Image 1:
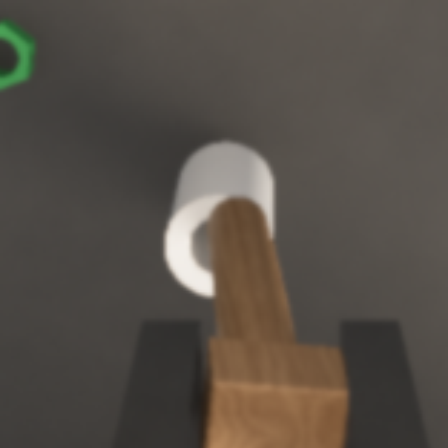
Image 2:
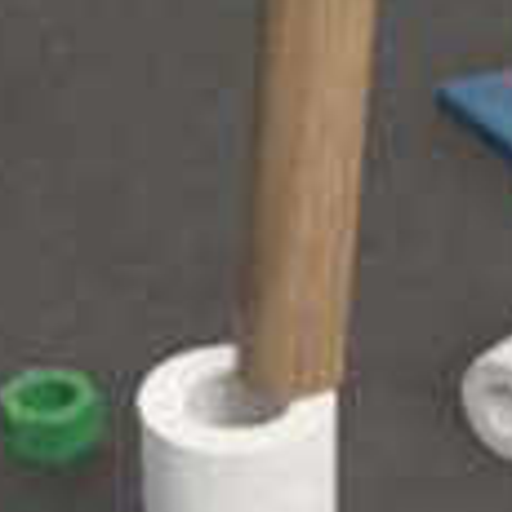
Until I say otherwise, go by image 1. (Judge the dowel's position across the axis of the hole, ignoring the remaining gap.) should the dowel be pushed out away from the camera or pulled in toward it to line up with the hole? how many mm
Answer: pushed out away from the camera, 5.6 mm
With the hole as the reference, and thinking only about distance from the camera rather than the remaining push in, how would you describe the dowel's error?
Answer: Closer to the camera than the target
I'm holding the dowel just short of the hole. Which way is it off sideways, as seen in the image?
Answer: Right.
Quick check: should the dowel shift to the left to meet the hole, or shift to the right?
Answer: It should shift to the left.
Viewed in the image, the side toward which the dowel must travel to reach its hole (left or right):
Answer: Left
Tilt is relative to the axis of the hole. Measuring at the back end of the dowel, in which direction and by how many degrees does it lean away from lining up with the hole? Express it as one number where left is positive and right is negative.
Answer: -4.6°
